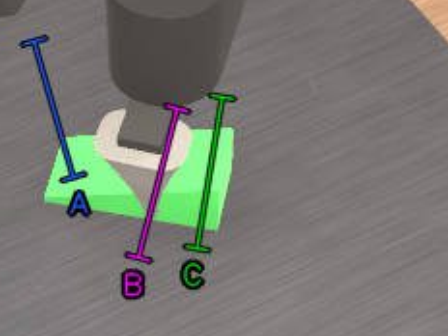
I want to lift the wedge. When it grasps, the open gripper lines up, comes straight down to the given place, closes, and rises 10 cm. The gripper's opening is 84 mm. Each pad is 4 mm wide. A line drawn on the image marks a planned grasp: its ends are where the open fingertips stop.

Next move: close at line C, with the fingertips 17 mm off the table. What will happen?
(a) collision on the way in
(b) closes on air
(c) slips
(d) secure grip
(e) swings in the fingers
d
